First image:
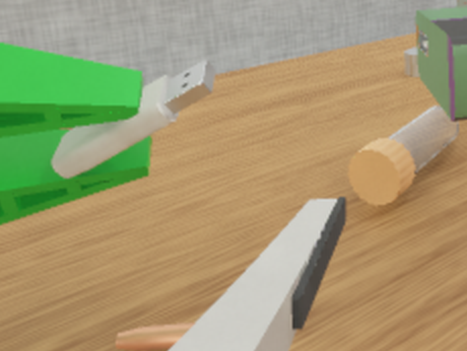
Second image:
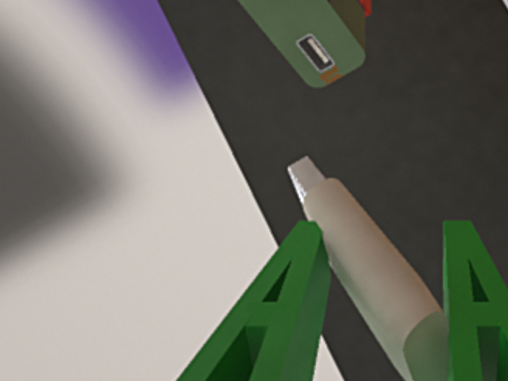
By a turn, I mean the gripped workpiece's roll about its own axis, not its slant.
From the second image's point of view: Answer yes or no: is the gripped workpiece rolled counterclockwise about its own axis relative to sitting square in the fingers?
Yes

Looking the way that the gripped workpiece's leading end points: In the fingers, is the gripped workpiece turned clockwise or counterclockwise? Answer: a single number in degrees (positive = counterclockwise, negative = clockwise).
14

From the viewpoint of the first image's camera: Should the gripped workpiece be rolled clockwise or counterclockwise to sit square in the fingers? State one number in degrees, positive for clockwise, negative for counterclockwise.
-14

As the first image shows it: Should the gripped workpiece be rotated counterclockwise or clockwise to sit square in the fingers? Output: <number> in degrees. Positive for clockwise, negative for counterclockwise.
-14

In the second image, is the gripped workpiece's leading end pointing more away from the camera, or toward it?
Away
